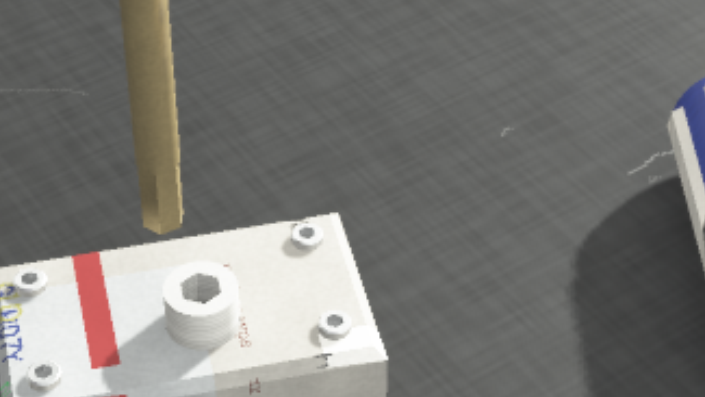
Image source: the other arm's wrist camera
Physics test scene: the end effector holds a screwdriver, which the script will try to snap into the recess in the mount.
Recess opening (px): (200, 288)
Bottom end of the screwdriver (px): (163, 221)
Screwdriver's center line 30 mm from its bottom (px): (145, 23)
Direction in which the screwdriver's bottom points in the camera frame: [-0.01, 0.74, 0.67]
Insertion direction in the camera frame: [-0.01, 0.74, 0.67]
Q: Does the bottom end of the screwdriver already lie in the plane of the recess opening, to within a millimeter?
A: No
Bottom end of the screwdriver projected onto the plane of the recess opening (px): (169, 287)
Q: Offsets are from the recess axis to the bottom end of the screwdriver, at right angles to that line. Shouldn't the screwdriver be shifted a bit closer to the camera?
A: Yes
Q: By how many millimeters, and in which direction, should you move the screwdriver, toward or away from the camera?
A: 0.6 mm toward the camera
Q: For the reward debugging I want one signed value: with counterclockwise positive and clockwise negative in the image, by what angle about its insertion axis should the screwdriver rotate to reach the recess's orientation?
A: 15°
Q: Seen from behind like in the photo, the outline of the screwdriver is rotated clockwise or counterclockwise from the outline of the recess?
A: clockwise
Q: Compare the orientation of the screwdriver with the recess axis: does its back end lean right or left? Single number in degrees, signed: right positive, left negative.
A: 0
